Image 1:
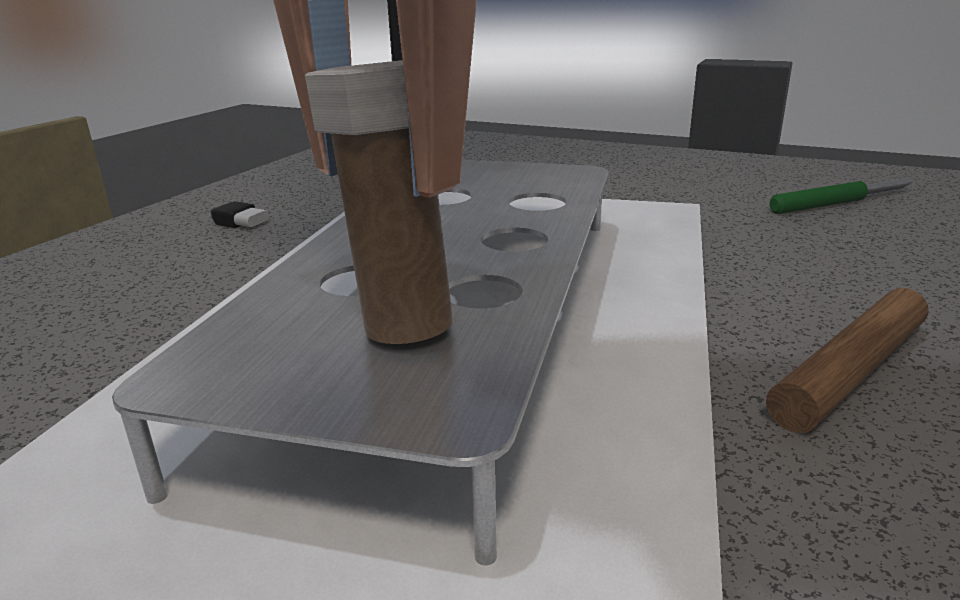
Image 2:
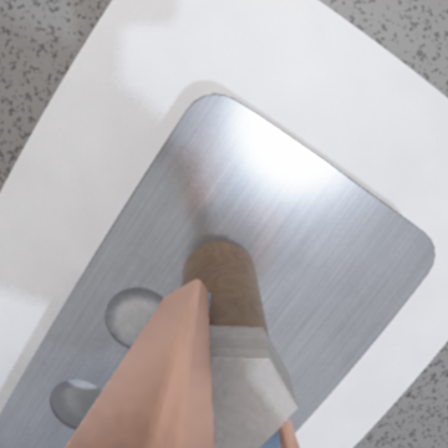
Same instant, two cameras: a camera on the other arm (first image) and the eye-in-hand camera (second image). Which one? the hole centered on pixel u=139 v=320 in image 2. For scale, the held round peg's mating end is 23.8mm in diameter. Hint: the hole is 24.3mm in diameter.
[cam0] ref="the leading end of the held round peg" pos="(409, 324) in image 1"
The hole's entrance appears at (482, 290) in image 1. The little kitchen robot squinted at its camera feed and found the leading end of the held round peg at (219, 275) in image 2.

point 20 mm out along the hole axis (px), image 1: (481, 228)
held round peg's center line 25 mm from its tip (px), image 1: (396, 235)
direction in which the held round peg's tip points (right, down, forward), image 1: [0.09, 0.92, 0.38]
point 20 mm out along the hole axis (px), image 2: (129, 348)
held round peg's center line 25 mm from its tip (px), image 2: (221, 314)
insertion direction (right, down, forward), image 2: [0.00, -0.23, 0.97]
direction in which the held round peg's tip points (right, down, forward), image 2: [-0.04, -0.31, 0.95]
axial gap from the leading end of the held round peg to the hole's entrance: 2.3 mm
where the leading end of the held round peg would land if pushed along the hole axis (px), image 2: (219, 272)
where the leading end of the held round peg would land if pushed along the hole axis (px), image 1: (409, 331)
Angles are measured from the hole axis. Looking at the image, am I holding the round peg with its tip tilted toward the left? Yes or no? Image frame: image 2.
Yes
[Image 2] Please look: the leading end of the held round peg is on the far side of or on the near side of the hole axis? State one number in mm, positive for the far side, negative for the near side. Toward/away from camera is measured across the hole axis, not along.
-23.1
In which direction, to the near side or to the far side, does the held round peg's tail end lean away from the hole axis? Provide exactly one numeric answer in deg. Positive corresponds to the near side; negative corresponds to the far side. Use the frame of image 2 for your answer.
-4
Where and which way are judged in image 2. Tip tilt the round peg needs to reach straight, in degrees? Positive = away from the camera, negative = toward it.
+4°
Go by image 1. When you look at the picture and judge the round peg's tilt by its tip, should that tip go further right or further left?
The tip should go further left.
